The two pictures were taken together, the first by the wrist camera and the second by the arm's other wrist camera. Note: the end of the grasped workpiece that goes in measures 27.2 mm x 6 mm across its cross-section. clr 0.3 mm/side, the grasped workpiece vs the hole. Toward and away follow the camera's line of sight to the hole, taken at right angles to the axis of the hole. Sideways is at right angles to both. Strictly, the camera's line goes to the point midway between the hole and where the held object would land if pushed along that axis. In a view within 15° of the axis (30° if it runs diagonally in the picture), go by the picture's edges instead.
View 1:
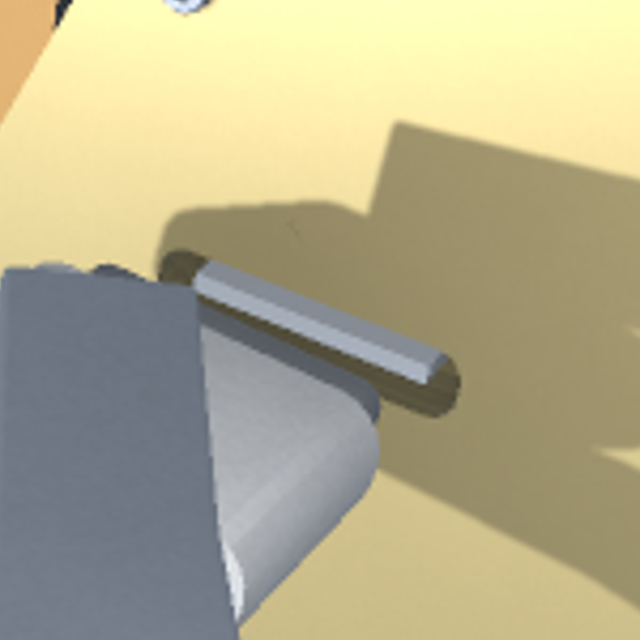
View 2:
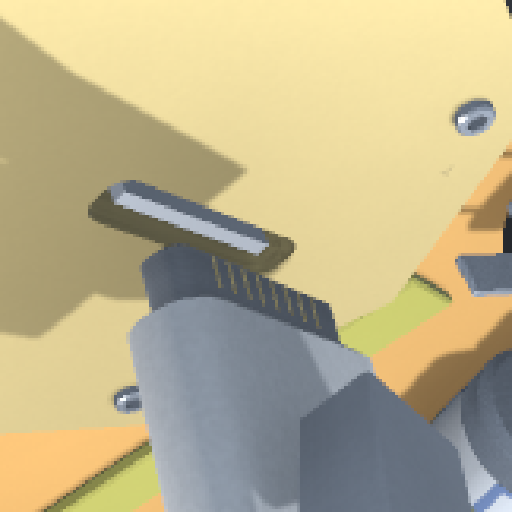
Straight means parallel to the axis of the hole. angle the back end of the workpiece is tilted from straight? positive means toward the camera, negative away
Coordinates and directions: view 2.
-3°
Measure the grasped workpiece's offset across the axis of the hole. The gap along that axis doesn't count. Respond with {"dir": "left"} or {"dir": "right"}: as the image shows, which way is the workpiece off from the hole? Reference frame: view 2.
{"dir": "right"}
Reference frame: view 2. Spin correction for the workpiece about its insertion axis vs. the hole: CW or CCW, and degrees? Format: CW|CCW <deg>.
CCW 3
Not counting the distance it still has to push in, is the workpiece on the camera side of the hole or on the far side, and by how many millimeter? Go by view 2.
On the far side, 3.1 mm.
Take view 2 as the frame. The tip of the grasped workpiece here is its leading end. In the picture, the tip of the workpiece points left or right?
right
